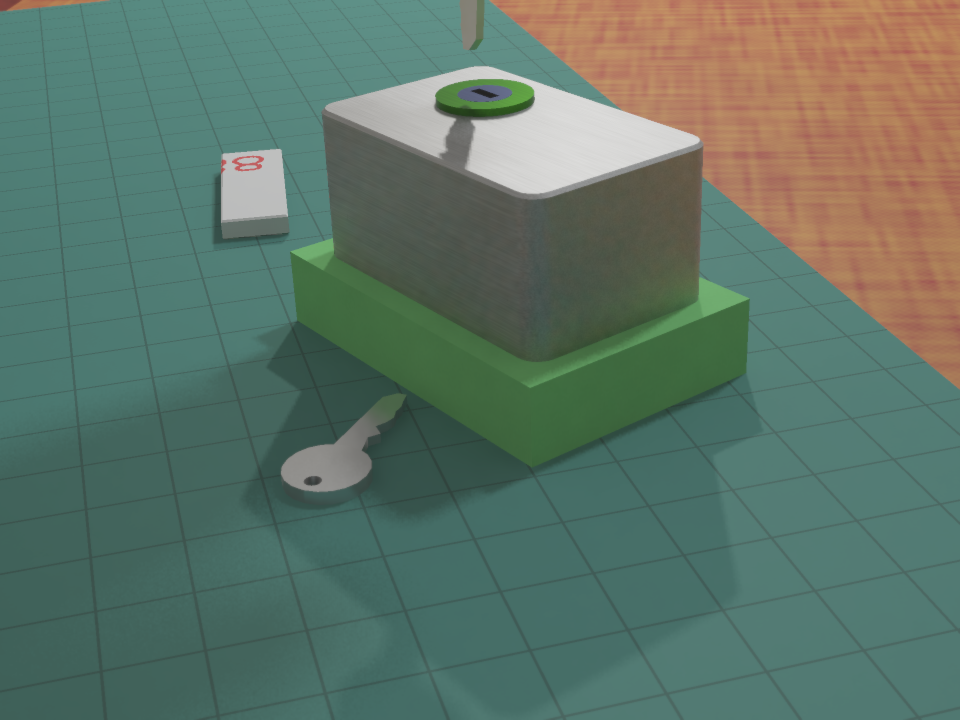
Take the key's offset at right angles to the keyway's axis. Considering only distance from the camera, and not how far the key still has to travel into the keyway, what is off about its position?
It is too far from the camera
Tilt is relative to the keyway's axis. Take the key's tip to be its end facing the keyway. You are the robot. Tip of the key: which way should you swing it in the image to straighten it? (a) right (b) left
a
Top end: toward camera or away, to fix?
toward
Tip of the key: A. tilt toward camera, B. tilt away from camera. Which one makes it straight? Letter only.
B
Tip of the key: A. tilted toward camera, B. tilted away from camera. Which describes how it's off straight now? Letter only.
A
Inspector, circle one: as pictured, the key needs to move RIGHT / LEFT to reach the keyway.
Right
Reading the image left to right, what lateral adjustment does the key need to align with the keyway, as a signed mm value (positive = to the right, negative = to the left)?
+3 mm
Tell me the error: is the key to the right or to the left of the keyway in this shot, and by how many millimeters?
To the left, 3 millimeters
